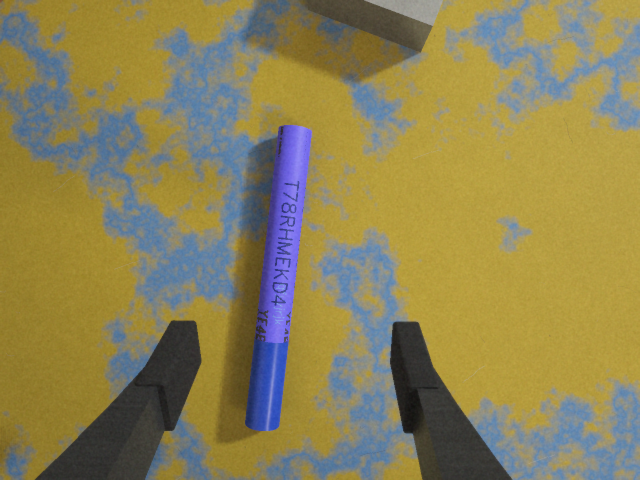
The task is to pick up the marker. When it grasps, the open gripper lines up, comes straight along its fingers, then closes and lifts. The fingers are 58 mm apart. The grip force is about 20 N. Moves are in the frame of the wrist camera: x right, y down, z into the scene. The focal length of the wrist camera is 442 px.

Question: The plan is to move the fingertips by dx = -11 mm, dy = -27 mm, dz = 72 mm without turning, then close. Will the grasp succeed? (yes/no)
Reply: yes

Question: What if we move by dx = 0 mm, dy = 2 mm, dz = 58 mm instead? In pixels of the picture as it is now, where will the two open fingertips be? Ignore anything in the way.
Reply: (235, 316) and (369, 317)

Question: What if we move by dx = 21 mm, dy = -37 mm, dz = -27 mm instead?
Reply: (255, 214) and (495, 215)

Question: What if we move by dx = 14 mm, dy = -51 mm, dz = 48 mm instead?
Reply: (265, 190) and (407, 190)

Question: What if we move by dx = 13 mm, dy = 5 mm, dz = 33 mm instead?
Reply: (256, 335) and (410, 336)
